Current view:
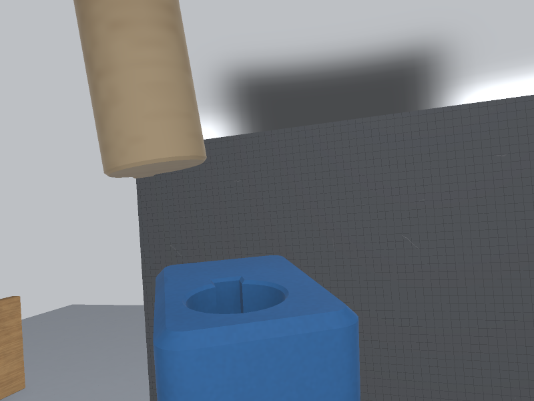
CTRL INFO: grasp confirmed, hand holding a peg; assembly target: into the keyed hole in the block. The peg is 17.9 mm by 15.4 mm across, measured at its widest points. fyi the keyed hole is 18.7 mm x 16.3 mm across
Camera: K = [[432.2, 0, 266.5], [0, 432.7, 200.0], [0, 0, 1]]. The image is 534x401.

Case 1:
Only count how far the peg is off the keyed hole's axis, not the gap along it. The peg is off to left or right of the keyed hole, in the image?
Left
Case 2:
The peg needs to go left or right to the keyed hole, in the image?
Right
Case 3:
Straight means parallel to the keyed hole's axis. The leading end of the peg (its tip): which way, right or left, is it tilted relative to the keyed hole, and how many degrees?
Right, 7°
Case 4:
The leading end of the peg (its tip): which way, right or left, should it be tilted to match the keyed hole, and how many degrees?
Left, 7°
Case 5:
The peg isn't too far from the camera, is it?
No, it isn't.
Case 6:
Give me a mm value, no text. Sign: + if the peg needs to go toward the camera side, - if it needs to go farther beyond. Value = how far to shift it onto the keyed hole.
-1.1
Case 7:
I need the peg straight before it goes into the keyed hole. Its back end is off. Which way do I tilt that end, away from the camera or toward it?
Toward the camera.
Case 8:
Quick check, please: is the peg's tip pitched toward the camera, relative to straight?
Yes
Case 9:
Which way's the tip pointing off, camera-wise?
Toward the camera.
